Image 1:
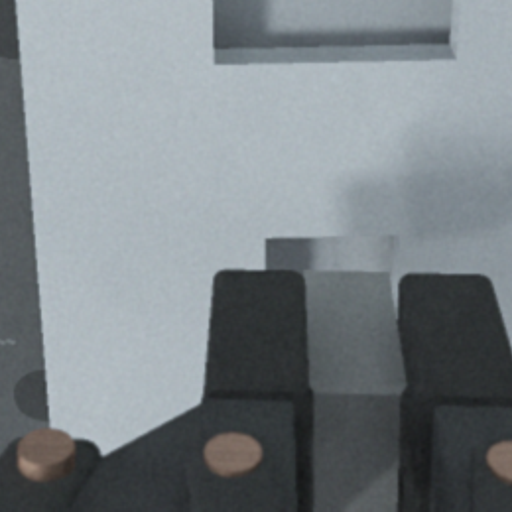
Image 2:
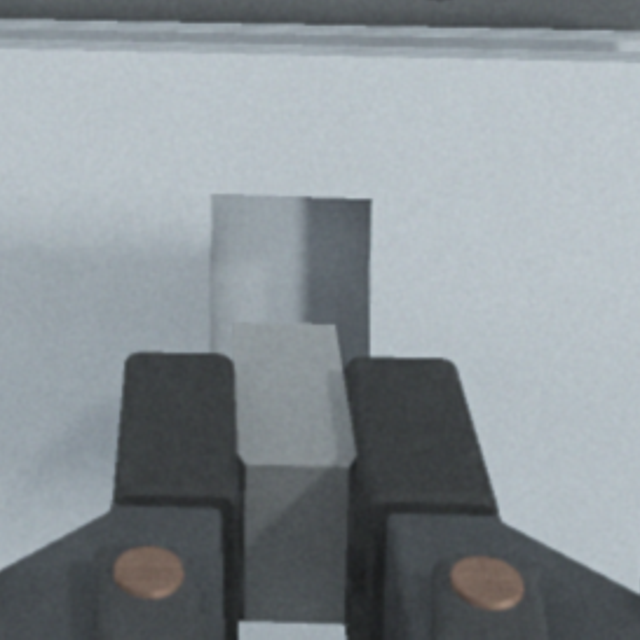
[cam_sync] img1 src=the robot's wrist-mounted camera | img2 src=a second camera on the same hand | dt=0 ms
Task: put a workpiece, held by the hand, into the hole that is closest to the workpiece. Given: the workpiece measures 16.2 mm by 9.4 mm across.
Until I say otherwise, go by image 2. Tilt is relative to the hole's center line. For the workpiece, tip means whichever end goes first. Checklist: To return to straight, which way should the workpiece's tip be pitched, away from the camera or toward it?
The tip should be pitched 5° away from the camera.

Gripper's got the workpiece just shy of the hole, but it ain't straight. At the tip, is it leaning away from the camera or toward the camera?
Toward

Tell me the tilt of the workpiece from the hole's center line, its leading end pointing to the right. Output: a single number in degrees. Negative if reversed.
-4

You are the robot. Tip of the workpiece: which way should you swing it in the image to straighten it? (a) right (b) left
a

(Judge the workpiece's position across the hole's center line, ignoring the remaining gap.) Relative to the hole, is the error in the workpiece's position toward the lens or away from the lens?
Away from the lens

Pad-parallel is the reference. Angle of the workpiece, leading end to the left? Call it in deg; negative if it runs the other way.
0
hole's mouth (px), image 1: (330, 316)
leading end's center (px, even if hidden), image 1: (344, 331)
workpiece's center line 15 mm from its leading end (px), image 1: (352, 417)
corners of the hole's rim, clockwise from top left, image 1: (264, 237), (399, 235), (393, 390), (265, 392)
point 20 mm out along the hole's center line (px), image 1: (350, 437)
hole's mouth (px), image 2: (289, 304)
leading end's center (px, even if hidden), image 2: (282, 396)
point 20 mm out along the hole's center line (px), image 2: (287, 401)
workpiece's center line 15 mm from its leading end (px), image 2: (291, 495)
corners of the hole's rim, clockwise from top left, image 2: (209, 193), (373, 198), (368, 414), (209, 405)
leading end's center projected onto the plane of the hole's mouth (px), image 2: (283, 352)
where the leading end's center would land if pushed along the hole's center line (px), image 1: (336, 280)

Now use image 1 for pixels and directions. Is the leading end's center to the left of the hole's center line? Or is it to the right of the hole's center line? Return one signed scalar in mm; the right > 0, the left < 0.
+1.3

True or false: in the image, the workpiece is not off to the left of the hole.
True
